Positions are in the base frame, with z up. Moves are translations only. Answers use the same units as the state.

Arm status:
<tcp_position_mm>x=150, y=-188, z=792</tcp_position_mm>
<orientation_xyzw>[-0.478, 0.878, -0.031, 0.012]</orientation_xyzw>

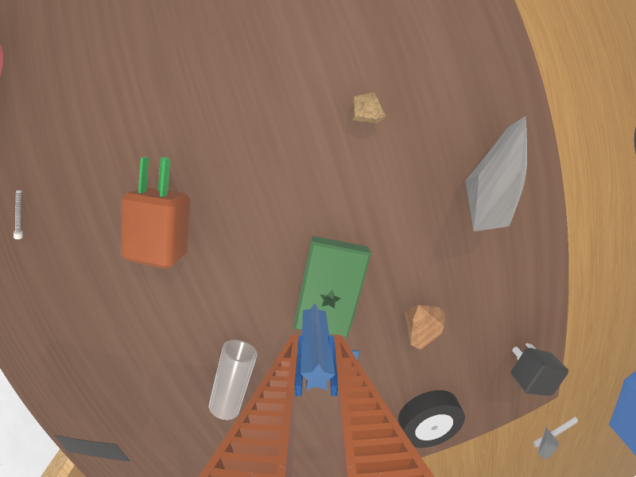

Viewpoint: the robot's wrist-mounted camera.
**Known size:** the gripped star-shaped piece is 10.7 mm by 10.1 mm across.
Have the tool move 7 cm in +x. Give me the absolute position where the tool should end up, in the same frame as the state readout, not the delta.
x=220, y=-188, z=792
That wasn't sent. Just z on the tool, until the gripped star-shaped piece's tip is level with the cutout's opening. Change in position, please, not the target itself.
x=0, y=0, z=-22
